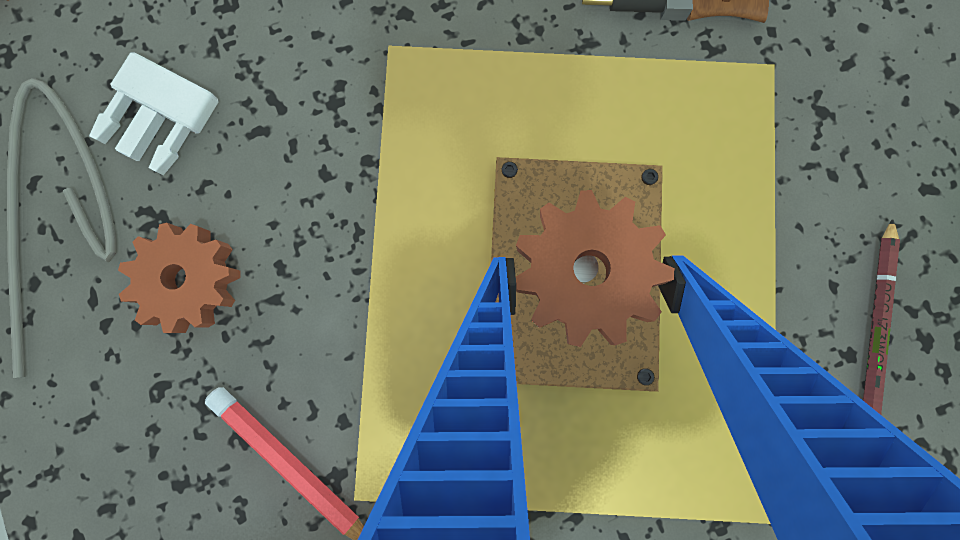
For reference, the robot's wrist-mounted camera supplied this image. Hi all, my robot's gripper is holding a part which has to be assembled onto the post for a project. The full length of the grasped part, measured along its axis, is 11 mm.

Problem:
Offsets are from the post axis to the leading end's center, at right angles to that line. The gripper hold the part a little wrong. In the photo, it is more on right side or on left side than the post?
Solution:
Right side
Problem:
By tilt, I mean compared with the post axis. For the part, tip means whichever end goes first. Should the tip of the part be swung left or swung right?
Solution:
It should be swung left.
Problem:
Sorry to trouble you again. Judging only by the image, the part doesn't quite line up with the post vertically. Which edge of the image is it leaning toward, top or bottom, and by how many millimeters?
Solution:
Bottom, 2.0 mm
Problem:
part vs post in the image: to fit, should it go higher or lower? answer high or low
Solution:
high
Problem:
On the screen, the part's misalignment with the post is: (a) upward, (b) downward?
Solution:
(b) downward
